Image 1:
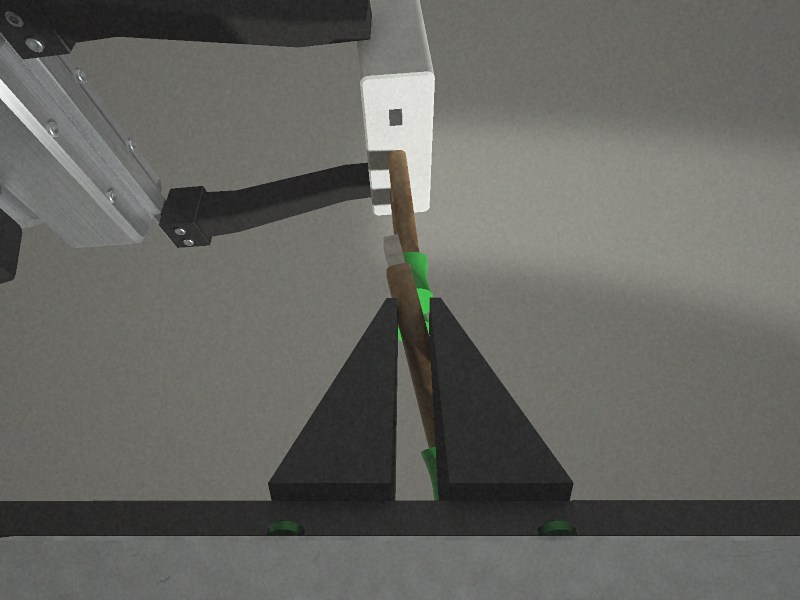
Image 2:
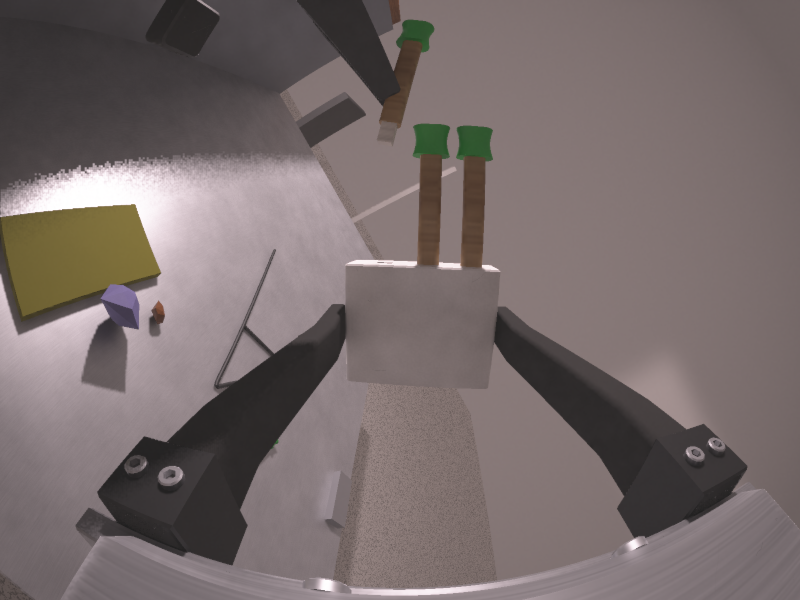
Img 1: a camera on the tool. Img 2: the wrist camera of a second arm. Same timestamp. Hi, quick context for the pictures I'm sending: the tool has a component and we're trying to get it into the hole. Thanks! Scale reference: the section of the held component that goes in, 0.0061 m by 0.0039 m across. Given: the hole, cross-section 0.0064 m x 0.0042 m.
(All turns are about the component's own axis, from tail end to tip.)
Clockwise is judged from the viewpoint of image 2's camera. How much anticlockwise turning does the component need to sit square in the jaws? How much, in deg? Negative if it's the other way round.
-2
